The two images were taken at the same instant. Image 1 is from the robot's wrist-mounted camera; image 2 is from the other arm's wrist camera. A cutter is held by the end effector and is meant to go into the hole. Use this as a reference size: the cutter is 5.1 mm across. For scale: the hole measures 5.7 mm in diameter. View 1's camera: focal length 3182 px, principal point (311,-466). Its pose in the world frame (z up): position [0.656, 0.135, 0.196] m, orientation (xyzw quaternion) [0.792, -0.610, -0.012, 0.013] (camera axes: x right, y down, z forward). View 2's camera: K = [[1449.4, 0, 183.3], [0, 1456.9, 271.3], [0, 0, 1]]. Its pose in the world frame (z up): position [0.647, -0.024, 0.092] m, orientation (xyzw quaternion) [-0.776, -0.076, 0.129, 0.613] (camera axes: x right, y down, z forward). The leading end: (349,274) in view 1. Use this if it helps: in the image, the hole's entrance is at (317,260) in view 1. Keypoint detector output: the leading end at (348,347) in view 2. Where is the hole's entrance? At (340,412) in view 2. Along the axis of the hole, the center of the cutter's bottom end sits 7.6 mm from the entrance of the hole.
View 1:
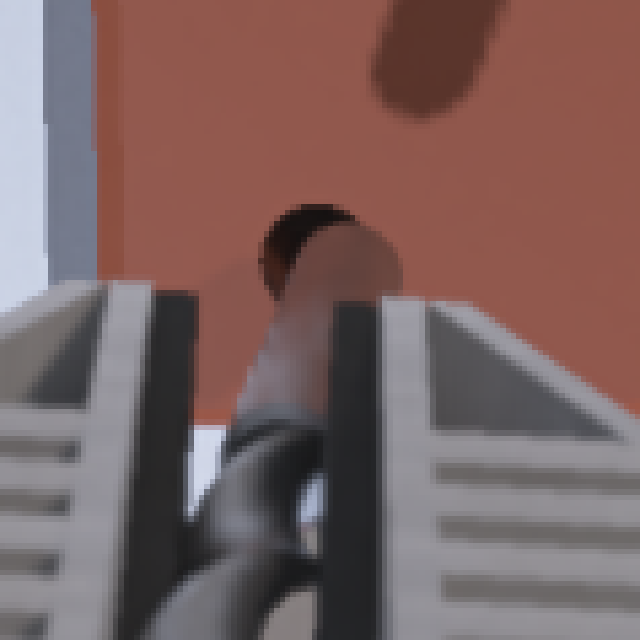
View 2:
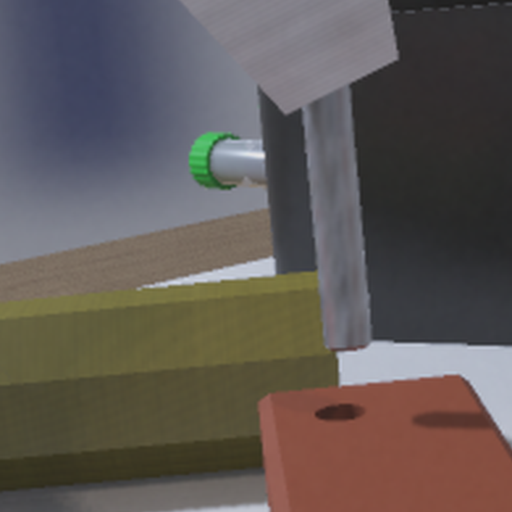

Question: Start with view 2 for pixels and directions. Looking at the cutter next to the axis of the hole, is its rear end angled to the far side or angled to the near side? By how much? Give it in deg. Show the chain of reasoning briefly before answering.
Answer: If it were straight, the cutter would be seen about 74° from end-on
It's seen about 80° from end-on
Its rear end leans 80 - 74 = 6° to the far side, so its leading end points to the near side
Answer: far side, 6 deg
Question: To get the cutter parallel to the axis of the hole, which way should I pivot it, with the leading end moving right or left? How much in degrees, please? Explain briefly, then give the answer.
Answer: Leading end at (348,347)
20 mm back along its center line: (331,160)
If it were straight, that would be at (332,162)
The difference has a component of 0.9 px left
At about 9.63 px/mm, that's 0.9 / 9.63 = 0.1 mm
Its rear end leans asin(0.1 / 20) = 0° that way
Answer: 0 deg
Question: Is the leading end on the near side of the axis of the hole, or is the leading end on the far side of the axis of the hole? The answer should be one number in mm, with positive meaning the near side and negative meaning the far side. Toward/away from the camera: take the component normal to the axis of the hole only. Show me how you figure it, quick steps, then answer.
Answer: View 2: leading end at (348,347), hole at (340,412)
View 1: leading end at (349,274), hole at (317,260)
Let g be the gap along the axis, d the offset away from view 2's camera, and s the offset to the right in view 2
s ≈ 1.5 mm
In view 2 it looks 6.7 mm out along the axis: 0.95 g + 0.32 d = 6.7
In view 1 it looks 1.5 mm across the axis (right is positive): -1.0 d + 0.06 s = 1.5
Solving: g = 7.5 mm, d = -1.4 mm
Answer: 1.4
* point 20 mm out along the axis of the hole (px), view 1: (316,383)
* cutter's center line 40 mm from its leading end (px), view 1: (243,584)
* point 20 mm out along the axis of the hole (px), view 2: (324,232)
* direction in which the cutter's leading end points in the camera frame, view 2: [0.10, 0.99, 0.12]
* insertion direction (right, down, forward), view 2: [0.11, 0.97, 0.22]
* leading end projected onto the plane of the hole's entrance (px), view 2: (354,415)
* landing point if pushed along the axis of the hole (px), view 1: (348,233)
